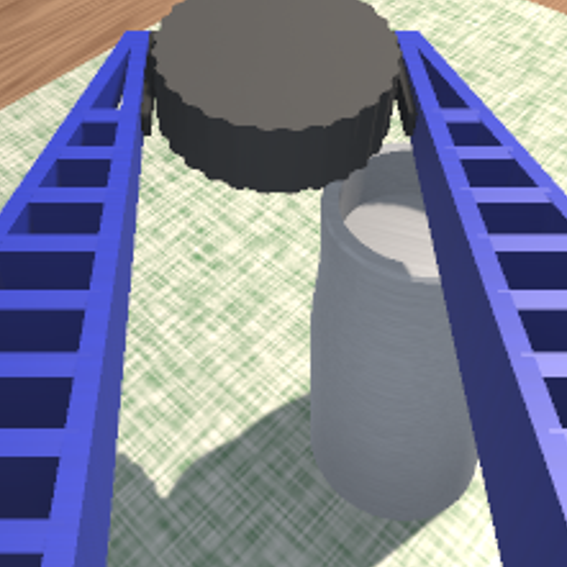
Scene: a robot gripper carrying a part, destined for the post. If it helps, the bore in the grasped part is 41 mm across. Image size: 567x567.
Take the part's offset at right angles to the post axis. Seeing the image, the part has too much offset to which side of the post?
The left
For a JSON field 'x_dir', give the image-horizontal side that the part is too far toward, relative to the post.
left
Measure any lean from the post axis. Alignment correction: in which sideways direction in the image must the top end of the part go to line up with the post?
Left
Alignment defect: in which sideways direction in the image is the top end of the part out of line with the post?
Right
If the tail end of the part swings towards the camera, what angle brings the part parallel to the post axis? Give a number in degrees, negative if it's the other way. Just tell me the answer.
-3
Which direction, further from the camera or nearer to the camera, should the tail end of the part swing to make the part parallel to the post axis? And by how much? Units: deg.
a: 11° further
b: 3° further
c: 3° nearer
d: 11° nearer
b
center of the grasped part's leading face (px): [272, 106]
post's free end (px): [418, 203]
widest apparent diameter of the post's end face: 192 px
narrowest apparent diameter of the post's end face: 132 px
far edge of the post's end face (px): [414, 141]
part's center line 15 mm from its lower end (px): [275, 45]
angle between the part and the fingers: 88°
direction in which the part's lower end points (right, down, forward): [0.00, 0.76, 0.65]
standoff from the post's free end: 23.8 mm
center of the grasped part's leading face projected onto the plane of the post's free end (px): [275, 194]
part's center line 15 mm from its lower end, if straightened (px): [270, 42]
